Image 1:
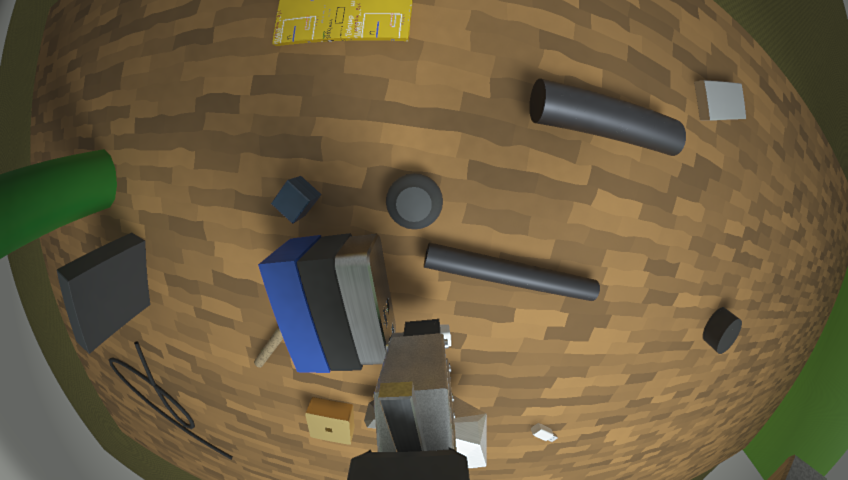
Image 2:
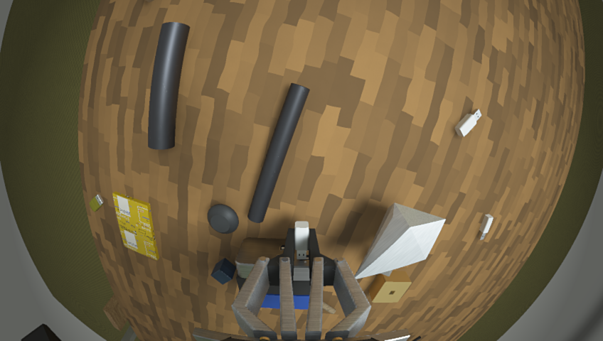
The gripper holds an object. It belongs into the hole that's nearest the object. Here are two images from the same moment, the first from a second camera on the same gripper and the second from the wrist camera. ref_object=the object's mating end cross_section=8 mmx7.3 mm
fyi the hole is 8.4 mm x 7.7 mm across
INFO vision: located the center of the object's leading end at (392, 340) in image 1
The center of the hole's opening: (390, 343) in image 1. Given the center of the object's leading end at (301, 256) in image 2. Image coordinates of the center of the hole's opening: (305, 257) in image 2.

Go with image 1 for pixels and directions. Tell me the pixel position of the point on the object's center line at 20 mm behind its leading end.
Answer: (424, 337)

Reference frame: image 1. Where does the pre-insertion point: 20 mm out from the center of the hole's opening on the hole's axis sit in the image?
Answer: (422, 341)

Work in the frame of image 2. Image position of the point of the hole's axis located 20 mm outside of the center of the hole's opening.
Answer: (305, 240)

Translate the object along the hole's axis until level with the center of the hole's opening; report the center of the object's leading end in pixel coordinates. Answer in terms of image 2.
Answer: (301, 258)

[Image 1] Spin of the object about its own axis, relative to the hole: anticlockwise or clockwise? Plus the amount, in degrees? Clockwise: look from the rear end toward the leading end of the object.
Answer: Unclear from this view: probably between 27° clockwise and 7° anticlockwise. I'd look again from closer, or from another side.

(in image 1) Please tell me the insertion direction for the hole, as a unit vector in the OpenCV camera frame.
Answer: [-0.99, 0.11, 0.04]

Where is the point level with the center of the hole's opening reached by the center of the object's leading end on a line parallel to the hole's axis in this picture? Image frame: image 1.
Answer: (389, 340)

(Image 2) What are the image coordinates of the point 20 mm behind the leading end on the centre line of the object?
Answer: (301, 239)

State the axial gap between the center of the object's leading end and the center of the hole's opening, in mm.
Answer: 2

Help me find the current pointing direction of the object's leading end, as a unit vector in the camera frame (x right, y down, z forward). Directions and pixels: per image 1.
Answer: [-0.99, 0.10, 0.04]

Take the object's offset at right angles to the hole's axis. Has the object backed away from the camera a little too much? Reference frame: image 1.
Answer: No

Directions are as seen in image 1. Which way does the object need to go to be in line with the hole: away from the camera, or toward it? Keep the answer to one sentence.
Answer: It needs to go away from the camera.

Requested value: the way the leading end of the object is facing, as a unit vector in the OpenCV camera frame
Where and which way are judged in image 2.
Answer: [-0.01, 0.95, 0.31]
